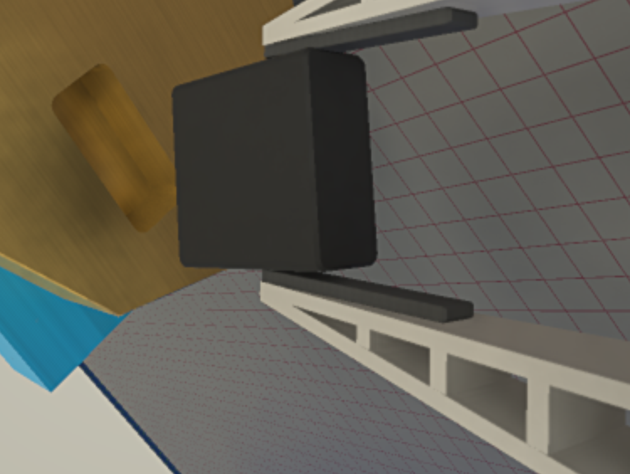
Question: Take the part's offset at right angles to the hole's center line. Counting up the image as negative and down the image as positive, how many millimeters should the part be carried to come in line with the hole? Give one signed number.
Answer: -6 mm
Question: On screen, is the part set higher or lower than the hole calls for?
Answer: lower
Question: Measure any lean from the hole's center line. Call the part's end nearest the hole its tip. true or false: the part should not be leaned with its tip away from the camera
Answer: false
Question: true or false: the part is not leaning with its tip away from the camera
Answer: true
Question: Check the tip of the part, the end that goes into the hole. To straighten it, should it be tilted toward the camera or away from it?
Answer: Away from it
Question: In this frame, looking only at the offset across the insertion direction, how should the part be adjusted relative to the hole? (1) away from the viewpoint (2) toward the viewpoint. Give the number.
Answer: 2
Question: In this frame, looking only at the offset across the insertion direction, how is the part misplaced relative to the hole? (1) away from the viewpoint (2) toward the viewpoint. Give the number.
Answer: 1
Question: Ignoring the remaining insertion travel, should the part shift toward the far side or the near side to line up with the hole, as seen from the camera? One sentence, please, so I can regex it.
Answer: It should shift toward the near side.
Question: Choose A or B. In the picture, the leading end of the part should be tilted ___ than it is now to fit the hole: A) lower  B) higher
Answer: B
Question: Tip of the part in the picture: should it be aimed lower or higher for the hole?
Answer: higher
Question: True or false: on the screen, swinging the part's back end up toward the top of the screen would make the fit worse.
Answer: True
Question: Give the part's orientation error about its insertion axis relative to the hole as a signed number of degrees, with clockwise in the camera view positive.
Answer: 38°
